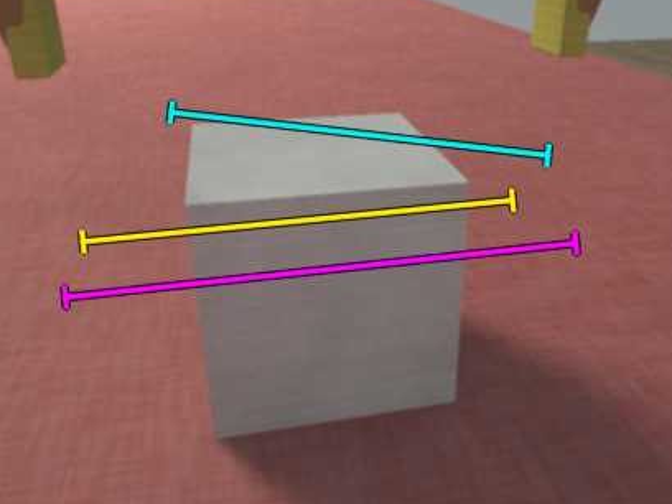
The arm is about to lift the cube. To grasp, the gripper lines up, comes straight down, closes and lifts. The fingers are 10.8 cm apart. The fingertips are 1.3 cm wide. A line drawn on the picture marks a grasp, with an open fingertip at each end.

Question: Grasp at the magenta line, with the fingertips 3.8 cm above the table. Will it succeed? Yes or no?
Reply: Yes
